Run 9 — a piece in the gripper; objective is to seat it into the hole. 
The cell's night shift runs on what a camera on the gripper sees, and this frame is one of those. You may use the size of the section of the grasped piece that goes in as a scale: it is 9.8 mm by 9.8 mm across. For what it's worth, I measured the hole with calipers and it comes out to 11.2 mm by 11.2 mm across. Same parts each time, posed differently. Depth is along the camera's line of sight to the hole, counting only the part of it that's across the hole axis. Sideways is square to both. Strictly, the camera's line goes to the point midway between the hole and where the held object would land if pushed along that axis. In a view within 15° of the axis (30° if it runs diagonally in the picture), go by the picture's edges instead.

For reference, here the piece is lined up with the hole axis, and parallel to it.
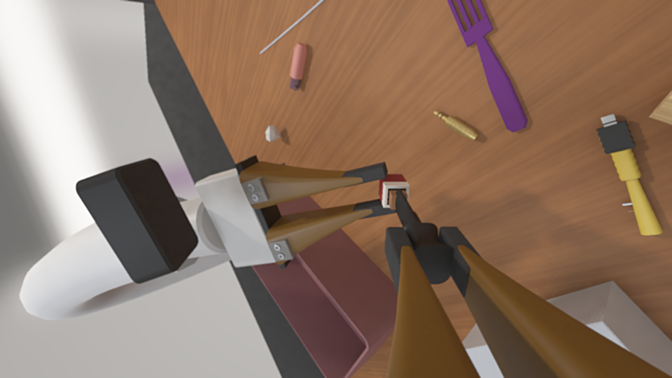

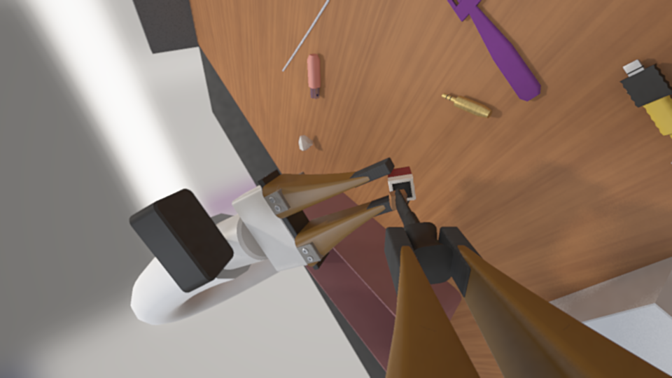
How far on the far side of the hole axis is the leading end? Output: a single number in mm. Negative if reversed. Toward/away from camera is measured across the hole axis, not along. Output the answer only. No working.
2.7
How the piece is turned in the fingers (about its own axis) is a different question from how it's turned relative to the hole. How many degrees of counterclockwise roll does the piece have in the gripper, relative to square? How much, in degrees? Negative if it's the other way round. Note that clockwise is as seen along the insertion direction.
8.4
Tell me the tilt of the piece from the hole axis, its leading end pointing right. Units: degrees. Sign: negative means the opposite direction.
-8.4
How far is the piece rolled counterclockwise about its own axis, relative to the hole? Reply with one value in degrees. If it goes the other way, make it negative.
-4.1

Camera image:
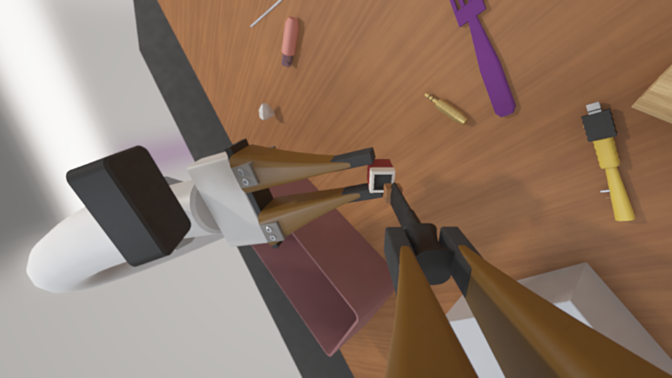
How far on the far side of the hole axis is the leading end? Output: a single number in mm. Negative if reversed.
2.8
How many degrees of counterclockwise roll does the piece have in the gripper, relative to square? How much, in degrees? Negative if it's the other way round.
0.0
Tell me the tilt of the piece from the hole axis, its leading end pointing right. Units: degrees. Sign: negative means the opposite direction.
-3.6
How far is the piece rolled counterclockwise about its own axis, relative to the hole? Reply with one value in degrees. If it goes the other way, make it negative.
0.0

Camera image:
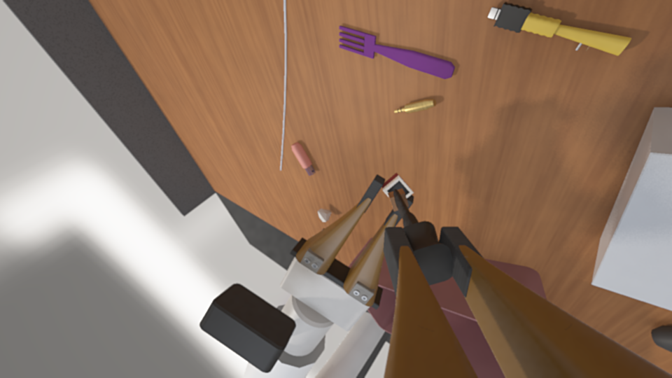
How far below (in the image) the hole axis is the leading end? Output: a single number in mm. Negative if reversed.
-1.2
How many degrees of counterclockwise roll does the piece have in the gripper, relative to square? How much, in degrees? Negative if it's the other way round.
19.9
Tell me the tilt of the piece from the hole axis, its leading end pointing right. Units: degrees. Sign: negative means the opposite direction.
-6.5
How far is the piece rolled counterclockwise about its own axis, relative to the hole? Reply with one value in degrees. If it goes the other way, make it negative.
-22.6

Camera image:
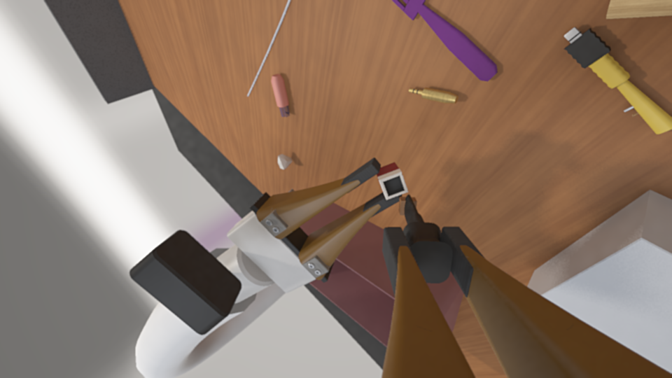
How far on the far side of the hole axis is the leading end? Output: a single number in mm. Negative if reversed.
10.9
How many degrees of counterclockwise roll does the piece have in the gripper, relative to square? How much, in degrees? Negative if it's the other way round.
-0.3
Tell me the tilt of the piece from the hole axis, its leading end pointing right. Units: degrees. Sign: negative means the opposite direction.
3.1
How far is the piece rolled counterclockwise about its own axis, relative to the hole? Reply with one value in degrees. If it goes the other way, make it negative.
-22.1

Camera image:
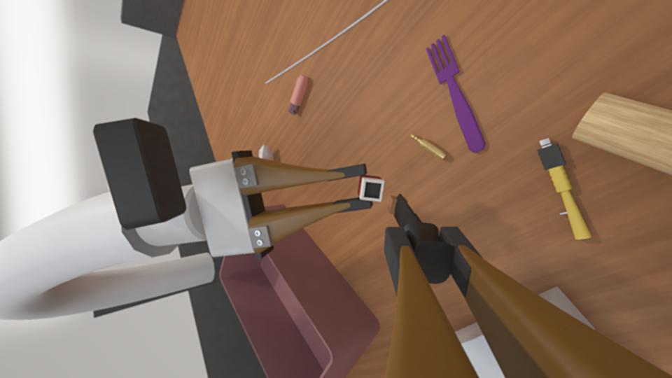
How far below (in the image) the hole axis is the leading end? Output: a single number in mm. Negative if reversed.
3.3
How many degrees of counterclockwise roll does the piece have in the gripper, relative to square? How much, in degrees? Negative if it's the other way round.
-7.4
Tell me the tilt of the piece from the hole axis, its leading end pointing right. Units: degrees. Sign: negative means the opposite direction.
1.3
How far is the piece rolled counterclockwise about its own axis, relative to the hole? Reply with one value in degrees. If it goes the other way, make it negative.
0.1

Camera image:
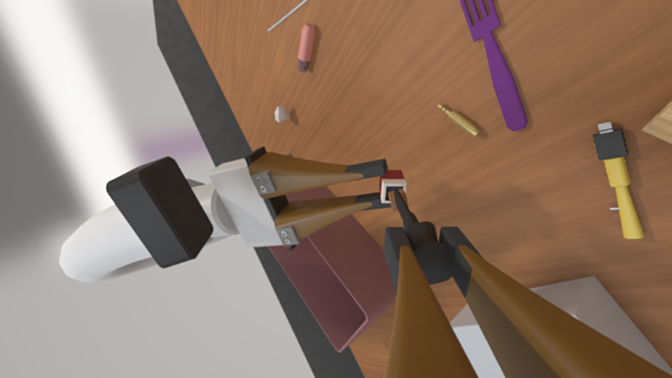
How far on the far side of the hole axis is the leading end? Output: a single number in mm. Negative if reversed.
-4.2
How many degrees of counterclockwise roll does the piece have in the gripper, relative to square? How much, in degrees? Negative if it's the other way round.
16.1
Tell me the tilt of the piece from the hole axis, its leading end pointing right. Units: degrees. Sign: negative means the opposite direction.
-4.6
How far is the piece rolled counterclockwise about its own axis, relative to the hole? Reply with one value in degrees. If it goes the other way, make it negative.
16.1

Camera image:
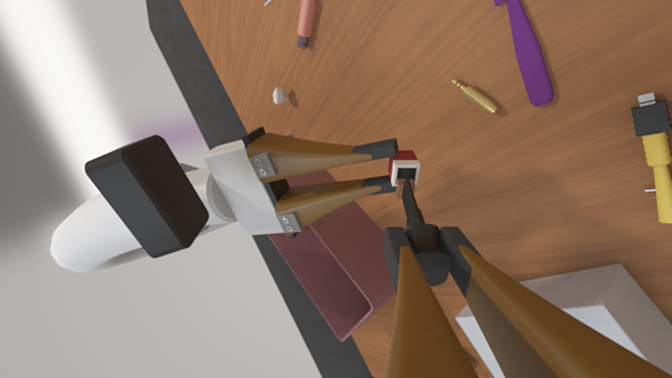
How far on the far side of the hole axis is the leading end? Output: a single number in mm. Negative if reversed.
4.5
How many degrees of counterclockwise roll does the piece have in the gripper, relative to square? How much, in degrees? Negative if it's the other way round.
0.2
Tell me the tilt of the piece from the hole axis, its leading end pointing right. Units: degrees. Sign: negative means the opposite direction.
1.9
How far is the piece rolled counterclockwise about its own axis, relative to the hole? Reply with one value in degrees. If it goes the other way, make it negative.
0.0
